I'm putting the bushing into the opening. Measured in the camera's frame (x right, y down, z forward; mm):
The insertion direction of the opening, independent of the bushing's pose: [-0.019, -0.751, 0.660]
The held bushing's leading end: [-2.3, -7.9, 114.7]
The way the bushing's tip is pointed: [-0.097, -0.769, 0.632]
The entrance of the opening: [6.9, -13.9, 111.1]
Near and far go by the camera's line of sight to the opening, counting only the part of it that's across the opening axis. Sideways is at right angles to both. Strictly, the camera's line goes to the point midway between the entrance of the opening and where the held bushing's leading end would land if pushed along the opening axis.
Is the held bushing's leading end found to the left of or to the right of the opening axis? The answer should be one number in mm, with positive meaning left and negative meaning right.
+10

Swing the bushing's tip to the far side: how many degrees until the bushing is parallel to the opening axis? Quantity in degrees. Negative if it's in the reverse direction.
+2.1

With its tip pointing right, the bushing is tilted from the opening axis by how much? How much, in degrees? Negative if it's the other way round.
-4.4

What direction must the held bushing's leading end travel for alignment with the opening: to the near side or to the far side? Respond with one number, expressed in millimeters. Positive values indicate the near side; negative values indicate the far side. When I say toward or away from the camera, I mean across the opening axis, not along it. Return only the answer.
+6
